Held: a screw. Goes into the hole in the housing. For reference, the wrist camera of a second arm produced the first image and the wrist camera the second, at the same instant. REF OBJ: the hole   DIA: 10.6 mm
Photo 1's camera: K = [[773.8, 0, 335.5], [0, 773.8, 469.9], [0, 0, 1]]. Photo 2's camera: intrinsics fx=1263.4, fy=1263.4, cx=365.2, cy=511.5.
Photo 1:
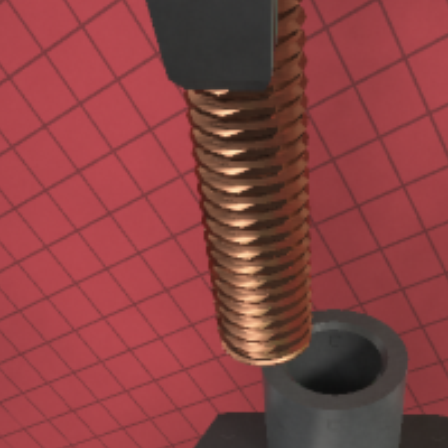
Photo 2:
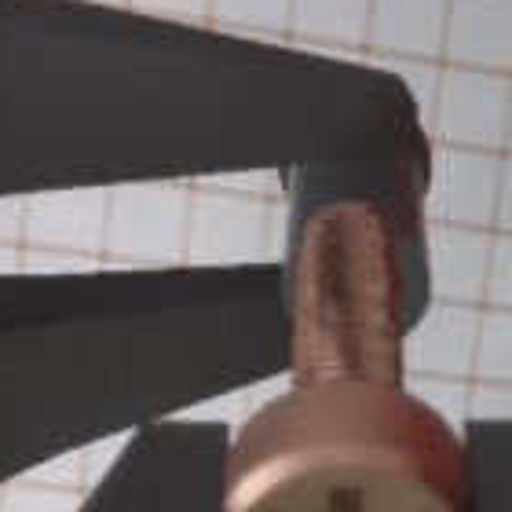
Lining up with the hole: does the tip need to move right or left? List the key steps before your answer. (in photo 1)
Tip at (266, 336), hole at (334, 356)
Gap along the axis ≈ 3.4 mm
Pushed straight in, it lands at (268, 361)
Its miss has a component of 66.6 px left
Scale that way ≈ 9.14 px/mm
Offset = 66.6 / 9.14 = 7.3 mm
=> right
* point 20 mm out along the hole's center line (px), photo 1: (336, 190)
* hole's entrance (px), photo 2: (356, 289)
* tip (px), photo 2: (348, 244)
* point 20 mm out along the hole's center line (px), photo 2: (357, 398)
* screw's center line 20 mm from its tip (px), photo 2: (347, 353)
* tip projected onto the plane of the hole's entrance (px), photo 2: (348, 227)
